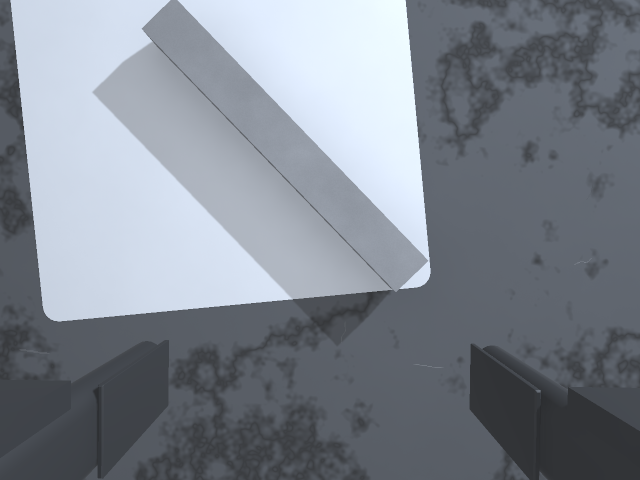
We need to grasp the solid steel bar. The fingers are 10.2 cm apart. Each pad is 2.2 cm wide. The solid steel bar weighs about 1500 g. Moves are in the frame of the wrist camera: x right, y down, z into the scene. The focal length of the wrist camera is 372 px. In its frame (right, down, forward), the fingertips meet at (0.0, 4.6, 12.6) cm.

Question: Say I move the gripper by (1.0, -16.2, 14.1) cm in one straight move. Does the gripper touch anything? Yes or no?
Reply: Yes

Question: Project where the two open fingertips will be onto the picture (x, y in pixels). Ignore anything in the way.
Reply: (263, 77) and (404, 79)

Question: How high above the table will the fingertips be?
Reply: 1.4 cm

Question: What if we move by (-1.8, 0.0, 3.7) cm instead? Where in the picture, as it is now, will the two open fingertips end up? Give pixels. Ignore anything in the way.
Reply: (162, 342) and (394, 345)

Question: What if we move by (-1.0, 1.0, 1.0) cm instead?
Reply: (153, 391) and (432, 395)
